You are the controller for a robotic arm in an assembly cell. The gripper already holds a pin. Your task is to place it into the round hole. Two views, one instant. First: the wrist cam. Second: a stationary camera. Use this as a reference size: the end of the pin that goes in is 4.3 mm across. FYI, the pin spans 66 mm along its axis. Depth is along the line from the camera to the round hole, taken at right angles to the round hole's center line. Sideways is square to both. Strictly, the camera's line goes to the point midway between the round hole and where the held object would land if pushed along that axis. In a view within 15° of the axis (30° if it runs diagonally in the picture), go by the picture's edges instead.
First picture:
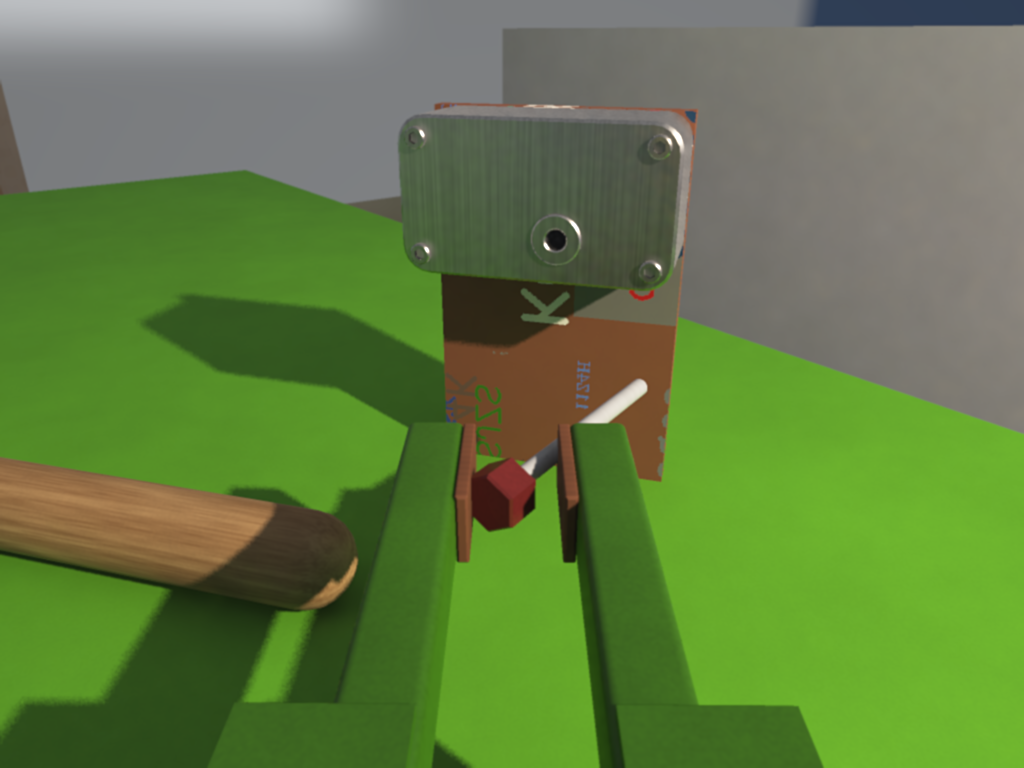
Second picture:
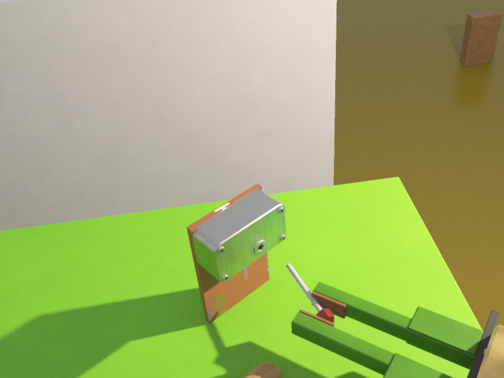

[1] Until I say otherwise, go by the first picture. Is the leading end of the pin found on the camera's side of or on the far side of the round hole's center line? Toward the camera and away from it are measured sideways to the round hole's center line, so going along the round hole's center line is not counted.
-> Far side

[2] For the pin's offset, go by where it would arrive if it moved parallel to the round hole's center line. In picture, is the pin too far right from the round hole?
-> Yes

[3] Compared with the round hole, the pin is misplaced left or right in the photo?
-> Right

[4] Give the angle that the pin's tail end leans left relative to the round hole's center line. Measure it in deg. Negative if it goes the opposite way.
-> 16

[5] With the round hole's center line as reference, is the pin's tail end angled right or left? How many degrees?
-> 16° left

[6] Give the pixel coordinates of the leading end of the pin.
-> [639, 386]

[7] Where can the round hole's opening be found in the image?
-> [555, 240]

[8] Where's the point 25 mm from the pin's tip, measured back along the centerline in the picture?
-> [591, 423]

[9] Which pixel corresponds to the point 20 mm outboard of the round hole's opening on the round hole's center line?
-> [534, 261]

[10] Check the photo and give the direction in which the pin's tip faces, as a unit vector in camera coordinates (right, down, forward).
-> [0.56, -0.34, 0.75]

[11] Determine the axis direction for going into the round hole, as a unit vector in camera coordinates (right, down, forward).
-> [0.28, -0.40, 0.87]

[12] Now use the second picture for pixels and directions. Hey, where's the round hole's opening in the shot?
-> [260, 247]

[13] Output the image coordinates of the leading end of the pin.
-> [288, 265]

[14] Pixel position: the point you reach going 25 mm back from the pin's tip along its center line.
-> [302, 285]

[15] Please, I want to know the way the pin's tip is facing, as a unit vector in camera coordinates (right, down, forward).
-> [-0.40, -0.54, 0.74]

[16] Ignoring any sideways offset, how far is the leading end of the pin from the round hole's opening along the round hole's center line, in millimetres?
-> 5 mm

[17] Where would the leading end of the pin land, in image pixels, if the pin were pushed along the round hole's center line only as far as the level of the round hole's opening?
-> [284, 262]

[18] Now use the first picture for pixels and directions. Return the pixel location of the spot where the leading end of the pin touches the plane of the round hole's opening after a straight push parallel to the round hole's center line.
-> [641, 379]
